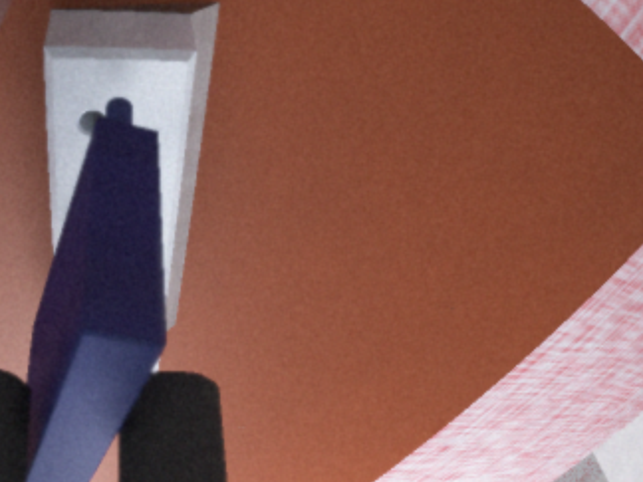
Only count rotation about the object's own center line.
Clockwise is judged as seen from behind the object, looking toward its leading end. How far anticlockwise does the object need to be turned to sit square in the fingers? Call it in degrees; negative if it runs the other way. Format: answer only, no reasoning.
14.1

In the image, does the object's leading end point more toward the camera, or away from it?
away

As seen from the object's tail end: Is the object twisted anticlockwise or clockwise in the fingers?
clockwise

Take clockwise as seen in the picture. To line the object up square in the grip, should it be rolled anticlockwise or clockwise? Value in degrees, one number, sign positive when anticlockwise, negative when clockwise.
14.1

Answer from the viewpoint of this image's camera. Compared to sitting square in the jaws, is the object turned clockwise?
yes
